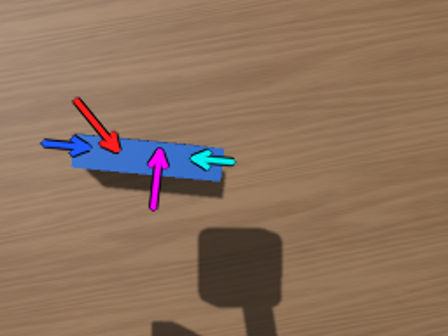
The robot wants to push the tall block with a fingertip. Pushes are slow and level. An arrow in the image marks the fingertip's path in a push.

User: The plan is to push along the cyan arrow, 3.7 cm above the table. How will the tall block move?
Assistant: It slides along with almost no turn.
